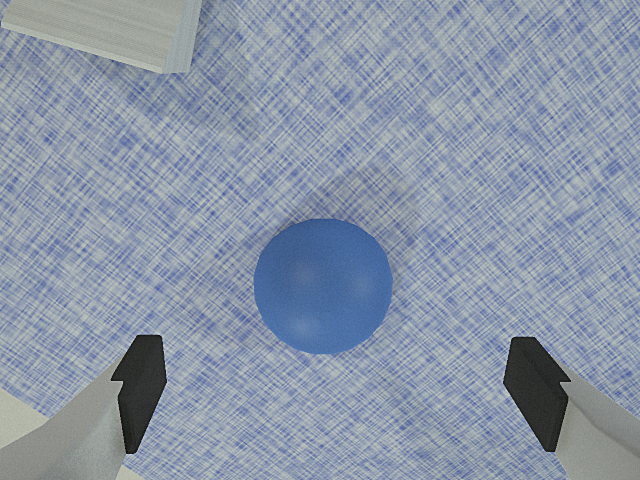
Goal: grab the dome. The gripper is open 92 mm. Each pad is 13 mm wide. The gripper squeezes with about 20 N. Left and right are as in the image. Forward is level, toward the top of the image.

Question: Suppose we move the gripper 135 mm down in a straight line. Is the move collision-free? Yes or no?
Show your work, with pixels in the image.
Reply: Path of the gripper's tip: (338, 359) to (321, 212)
Height above the table: 113 mm to -21 mm
After 114 mm, a finger hits the table at (216, 209).
Answer: No
